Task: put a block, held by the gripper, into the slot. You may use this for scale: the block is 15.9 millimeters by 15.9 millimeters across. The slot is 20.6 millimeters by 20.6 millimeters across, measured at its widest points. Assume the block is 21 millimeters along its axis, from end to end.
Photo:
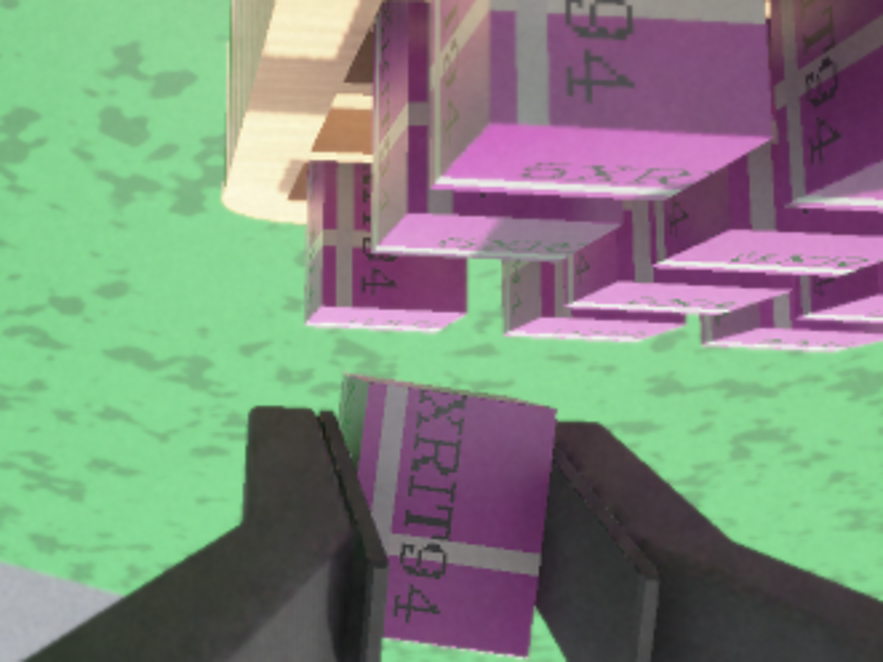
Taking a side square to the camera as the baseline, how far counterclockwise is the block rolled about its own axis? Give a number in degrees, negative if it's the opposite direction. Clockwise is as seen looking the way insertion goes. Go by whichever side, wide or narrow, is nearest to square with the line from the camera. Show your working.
Across its leading end, its midline runs from [355, 376] to [531, 401]
Square to the camera, that would run from [354, 376] to [534, 402]
So it's rolled about 12° clockwise
Final answer: -12

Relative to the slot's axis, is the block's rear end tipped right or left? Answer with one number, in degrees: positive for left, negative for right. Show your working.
Leading end at [443, 389]
20 mm back along its center line: [415, 615]
If it were straight, that would be at [443, 622]
The difference has a component of 27.7 px left
At about 11.68 px/mm, that's 27.7 / 11.68 = 2.4 mm
Its rear end leans asin(2.4 / 20) = 7° that way, so its leading end points right
Final answer: +7

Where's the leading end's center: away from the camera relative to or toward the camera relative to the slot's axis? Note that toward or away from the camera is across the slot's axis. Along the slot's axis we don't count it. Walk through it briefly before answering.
Leading end at [443, 389], slot at [425, 130]
Gap along the axis ≈ 26.1 mm
Pushed straight in, it lands at [443, 110]
Its miss has a component of 19.6 px toward the camera
Scale that way ≈ 2.92 px/mm
Offset = 19.6 / 2.92 = 6.7 mm
Final answer: toward

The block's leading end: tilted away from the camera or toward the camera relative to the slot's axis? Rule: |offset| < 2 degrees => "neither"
toward

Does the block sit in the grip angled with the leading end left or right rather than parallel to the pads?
right

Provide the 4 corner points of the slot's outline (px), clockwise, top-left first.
[337, 94], [560, 105], [501, 161], [309, 151]

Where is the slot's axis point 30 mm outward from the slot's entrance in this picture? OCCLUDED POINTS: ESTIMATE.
[424, 436]

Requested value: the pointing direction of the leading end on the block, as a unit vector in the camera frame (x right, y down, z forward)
[0.14, -0.99, 0.09]
